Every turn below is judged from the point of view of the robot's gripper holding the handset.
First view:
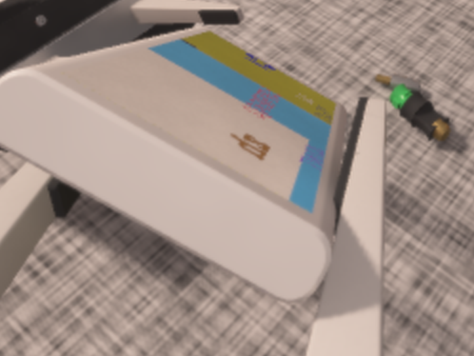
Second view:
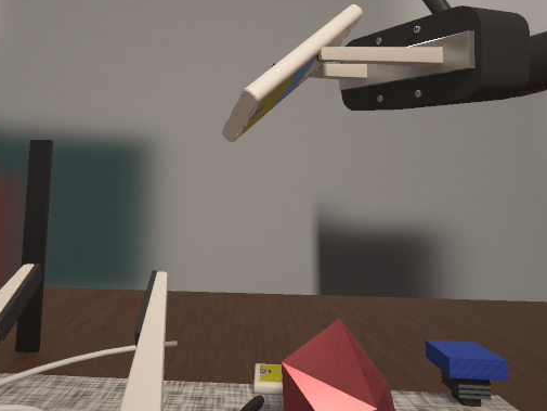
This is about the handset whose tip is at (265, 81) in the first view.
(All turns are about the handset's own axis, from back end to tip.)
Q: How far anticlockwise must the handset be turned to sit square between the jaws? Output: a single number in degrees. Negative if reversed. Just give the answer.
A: +27.0
